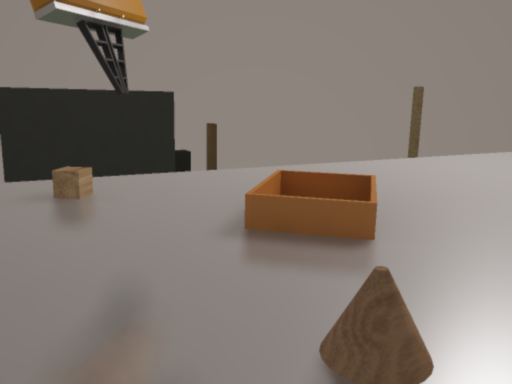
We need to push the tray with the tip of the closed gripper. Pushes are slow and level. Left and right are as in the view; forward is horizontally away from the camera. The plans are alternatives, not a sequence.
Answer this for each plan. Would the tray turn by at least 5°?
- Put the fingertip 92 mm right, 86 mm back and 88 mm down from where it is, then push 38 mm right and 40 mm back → Yes.
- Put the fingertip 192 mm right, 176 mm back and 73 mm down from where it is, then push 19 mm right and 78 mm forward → Yes.
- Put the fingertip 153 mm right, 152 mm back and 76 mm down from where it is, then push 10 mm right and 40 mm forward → No.
